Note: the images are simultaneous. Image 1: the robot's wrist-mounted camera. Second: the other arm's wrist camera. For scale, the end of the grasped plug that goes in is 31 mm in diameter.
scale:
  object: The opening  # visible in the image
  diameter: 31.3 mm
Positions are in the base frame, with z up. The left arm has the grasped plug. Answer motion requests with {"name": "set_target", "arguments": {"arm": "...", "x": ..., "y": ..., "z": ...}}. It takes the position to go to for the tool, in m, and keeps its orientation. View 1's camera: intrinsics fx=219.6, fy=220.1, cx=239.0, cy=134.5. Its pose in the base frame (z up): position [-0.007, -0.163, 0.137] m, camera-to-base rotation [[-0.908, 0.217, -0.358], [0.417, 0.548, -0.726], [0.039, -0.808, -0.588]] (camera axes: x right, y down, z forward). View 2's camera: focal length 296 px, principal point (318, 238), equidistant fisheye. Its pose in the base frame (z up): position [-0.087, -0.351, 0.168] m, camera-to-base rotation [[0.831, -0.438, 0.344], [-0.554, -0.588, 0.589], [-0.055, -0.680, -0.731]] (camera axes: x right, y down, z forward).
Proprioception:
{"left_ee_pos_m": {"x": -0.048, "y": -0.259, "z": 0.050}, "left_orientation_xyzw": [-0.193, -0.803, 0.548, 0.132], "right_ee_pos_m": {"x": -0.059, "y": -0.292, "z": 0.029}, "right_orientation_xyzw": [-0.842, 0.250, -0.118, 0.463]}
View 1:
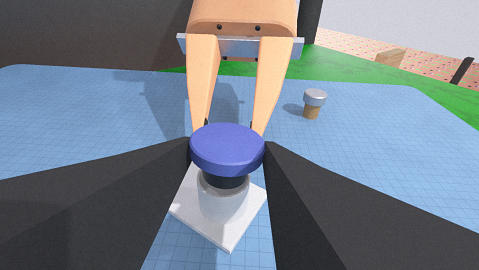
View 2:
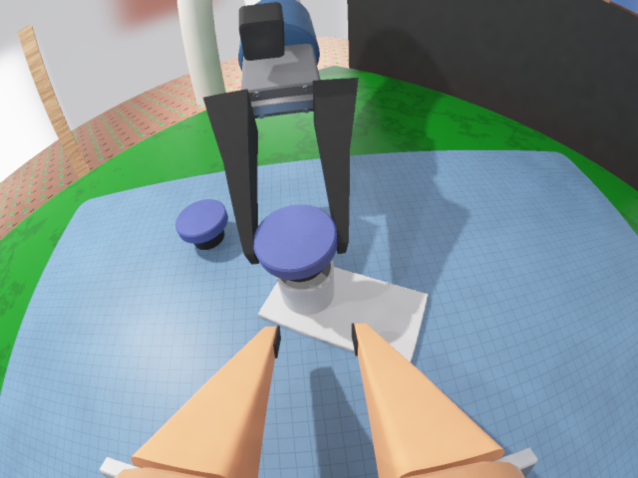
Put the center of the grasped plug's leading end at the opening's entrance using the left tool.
{"name": "set_target", "arguments": {"arm": "left", "x": -0.048, "y": -0.261, "z": 0.046}}
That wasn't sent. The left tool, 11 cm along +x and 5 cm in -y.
{"name": "set_target", "arguments": {"arm": "left", "x": 0.062, "y": -0.309, "z": 0.050}}
